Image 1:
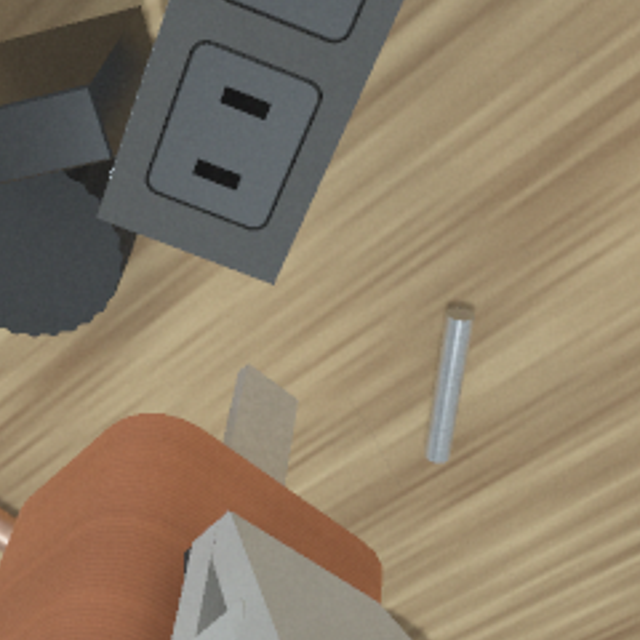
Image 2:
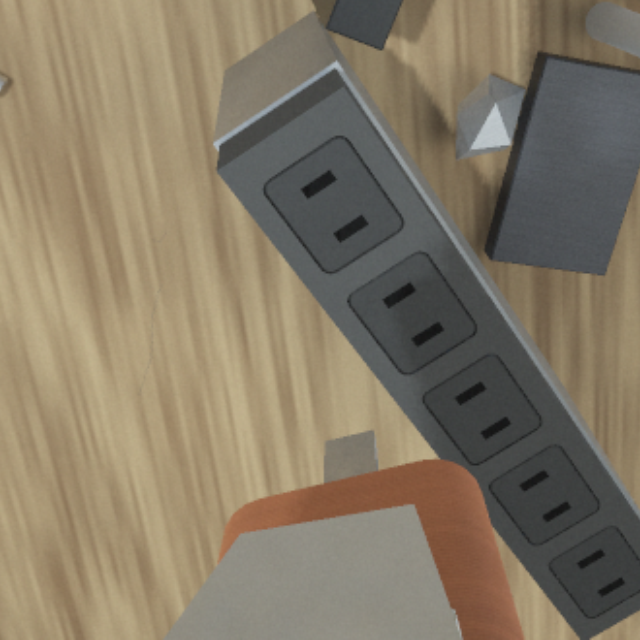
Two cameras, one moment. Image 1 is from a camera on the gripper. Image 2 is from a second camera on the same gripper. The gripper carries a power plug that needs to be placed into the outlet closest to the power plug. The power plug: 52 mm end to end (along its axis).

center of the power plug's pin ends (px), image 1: (227, 416)
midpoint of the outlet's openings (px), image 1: (231, 139)
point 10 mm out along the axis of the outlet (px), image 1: (224, 163)
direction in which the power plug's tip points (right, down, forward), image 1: [0.18, -0.66, 0.73]
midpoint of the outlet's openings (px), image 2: (335, 207)
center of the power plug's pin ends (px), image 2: (362, 482)
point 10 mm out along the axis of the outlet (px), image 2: (339, 225)
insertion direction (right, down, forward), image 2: [-0.12, -0.33, 0.94]
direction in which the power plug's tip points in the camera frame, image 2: [-0.03, -0.20, 0.98]
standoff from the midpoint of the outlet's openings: 79.0 mm
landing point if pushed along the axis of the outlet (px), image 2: (317, 234)
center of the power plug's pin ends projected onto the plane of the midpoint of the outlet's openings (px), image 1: (277, 136)

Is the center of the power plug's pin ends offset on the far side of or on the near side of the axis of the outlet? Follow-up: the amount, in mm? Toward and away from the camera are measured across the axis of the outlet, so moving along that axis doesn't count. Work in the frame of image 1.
near side, 2.2 mm

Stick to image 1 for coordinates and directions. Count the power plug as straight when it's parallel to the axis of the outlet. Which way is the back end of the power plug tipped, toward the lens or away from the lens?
Away from the lens

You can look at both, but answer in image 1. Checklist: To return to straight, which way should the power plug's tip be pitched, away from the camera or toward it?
The tip should be pitched 9° away from the camera.

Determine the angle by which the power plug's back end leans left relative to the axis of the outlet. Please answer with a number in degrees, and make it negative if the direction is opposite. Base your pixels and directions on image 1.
1

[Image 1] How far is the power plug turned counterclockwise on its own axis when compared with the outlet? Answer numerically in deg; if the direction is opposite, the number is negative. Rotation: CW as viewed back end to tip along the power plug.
-20

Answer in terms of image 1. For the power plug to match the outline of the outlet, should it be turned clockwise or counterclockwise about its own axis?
counterclockwise

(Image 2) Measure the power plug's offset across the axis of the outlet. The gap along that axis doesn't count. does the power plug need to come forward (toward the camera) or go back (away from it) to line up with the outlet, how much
forward, 5.6 mm

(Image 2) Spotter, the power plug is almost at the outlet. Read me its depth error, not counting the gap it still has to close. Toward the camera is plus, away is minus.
-5.6 mm
